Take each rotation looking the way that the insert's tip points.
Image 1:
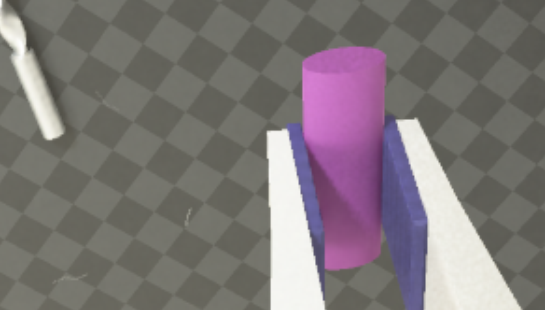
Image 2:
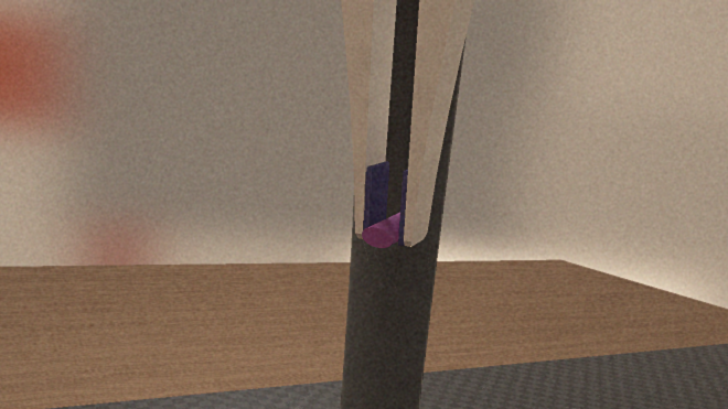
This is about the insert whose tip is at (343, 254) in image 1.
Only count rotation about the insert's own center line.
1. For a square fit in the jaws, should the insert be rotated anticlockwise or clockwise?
clockwise
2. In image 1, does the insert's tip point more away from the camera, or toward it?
away
